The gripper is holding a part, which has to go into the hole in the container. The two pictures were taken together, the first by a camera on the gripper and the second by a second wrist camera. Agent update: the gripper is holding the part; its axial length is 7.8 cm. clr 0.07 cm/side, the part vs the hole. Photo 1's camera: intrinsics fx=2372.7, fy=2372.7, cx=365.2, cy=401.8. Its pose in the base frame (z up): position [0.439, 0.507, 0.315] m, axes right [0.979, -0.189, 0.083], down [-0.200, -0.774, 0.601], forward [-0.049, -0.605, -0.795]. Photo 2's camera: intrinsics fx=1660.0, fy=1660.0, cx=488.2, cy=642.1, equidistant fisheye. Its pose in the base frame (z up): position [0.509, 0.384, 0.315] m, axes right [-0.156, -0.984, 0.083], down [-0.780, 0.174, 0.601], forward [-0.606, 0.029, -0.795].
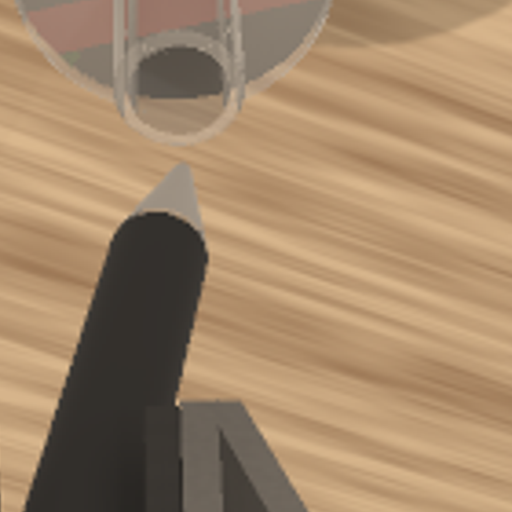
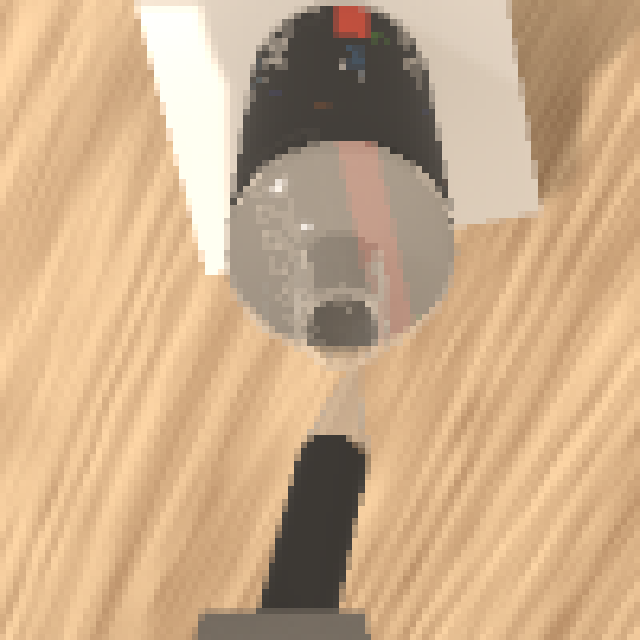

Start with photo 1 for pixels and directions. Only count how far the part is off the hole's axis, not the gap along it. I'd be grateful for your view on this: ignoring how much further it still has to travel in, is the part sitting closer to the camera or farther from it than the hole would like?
farther
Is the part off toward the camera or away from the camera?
away from the camera
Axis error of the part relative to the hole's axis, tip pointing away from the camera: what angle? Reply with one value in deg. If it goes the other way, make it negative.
9
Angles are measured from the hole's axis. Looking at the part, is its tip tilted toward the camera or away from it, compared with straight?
away
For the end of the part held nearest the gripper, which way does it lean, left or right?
left
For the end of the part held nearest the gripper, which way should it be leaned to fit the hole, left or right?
right
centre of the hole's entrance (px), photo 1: (179, 91)
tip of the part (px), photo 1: (182, 171)
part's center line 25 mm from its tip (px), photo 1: (147, 296)
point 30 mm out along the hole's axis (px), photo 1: (186, 276)
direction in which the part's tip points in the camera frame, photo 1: [0.04, -0.48, 0.88]
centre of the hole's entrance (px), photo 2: (341, 330)
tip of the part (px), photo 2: (354, 372)
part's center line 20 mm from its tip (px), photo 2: (329, 474)
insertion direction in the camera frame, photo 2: [-0.08, -0.60, 0.79]
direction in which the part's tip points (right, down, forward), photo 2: [0.07, -0.69, 0.72]
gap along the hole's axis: 11.5 mm
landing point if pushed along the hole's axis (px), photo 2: (353, 330)
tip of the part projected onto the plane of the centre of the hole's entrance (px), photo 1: (179, 104)
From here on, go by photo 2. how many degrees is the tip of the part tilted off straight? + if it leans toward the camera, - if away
+7°
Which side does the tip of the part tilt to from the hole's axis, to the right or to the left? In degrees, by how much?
9 degrees right
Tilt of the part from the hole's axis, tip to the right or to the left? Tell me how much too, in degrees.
9 degrees right
